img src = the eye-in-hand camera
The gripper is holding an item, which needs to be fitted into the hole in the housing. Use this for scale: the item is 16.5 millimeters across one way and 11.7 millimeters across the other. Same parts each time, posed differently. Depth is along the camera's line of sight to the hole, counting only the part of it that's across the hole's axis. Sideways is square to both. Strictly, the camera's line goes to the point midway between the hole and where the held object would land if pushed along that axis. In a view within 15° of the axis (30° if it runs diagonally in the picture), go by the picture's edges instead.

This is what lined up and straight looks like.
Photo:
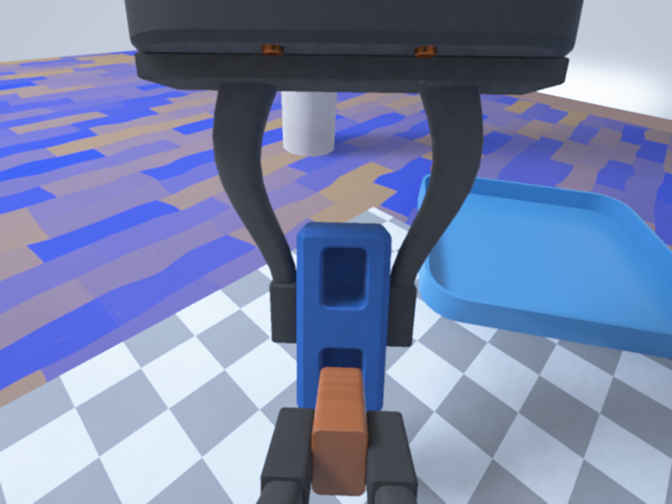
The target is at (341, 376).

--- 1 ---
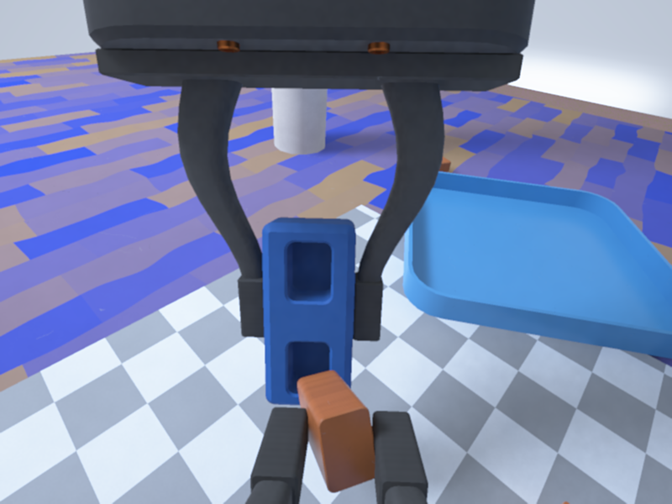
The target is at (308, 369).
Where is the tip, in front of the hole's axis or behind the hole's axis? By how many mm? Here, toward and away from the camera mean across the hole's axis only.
Behind, 2.8 mm
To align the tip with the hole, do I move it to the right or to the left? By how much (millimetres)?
Left, 5.1 mm
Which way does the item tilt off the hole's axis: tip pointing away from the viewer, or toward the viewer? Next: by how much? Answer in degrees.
Away, 15°
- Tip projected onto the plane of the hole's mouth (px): (323, 380)

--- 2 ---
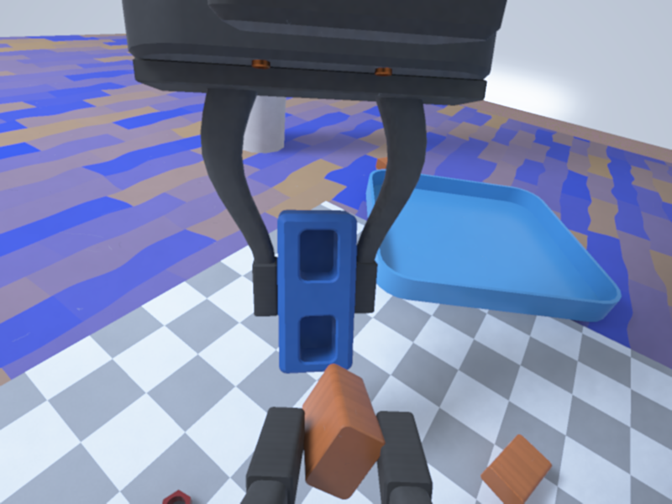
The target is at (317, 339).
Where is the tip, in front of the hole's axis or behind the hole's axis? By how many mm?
Behind, 2.2 mm
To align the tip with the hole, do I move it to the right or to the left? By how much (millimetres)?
Left, 1.4 mm
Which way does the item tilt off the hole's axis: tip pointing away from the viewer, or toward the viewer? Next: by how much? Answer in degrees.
0°
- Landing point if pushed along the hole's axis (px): (322, 344)

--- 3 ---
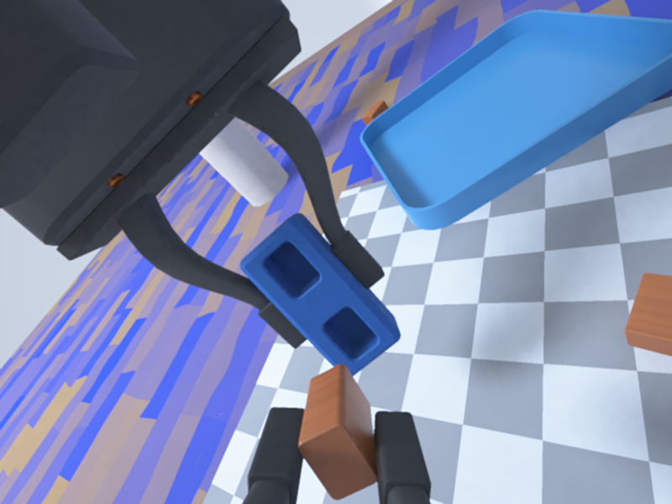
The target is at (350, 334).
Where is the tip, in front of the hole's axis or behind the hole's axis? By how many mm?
Behind, 4.9 mm
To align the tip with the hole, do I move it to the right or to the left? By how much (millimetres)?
Right, 3.2 mm
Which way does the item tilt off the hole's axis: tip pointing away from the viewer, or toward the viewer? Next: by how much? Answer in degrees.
0°
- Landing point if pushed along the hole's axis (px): (341, 347)

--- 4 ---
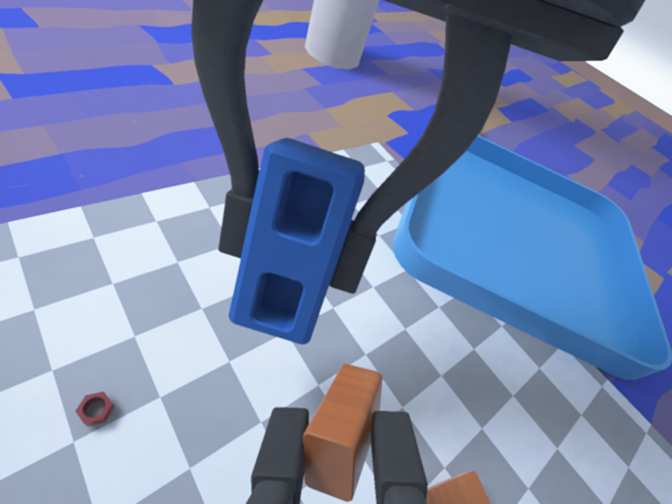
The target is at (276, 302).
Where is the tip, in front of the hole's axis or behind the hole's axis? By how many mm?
Behind, 12.0 mm
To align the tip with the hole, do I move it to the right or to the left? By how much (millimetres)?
Left, 29.2 mm
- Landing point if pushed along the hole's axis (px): (361, 355)

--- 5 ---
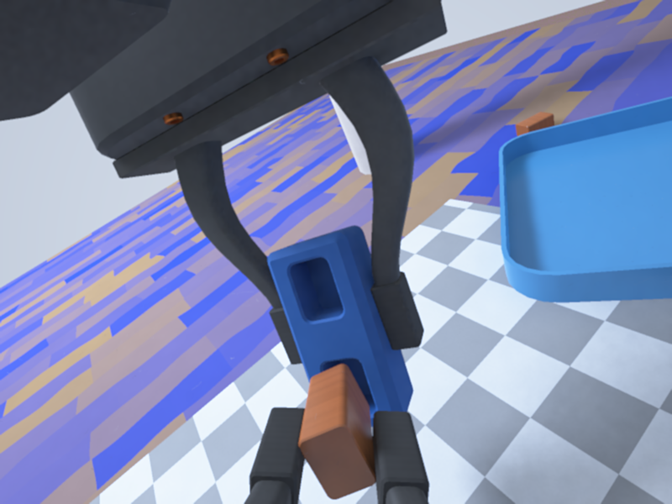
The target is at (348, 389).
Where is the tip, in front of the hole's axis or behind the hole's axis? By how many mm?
In front, 1.4 mm
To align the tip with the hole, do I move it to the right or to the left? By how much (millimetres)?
Right, 1.2 mm
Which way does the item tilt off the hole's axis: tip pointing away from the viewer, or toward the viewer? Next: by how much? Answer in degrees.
Away, 10°
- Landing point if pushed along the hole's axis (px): (346, 383)

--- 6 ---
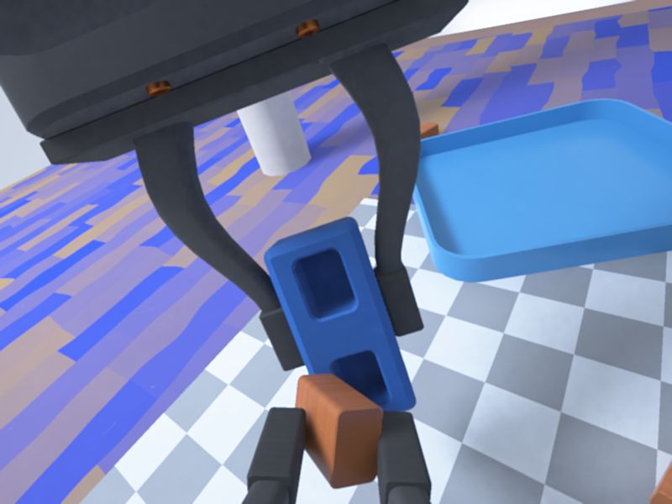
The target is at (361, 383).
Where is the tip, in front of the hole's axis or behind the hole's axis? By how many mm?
Behind, 4.3 mm
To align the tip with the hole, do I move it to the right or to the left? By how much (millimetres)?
Right, 13.0 mm
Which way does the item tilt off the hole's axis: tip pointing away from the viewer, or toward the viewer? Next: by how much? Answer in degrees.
Away, 14°
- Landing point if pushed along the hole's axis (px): (315, 394)

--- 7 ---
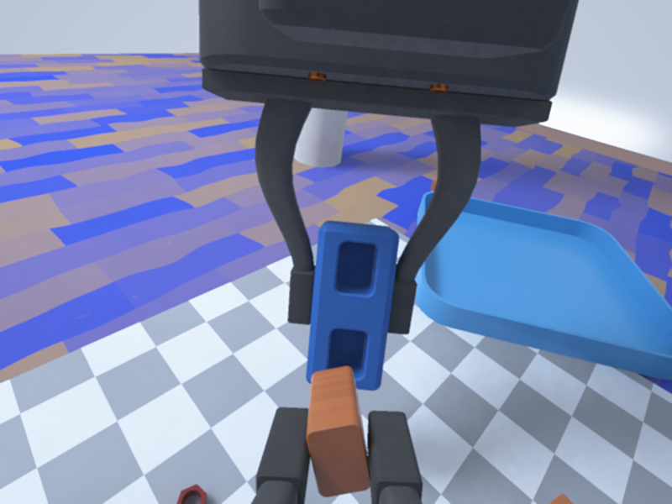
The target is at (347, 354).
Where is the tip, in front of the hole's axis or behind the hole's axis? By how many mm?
In front, 0.1 mm
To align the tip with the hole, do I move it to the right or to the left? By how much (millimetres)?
Right, 3.2 mm
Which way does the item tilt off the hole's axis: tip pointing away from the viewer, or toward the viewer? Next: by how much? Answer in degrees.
0°
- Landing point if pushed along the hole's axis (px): (338, 354)
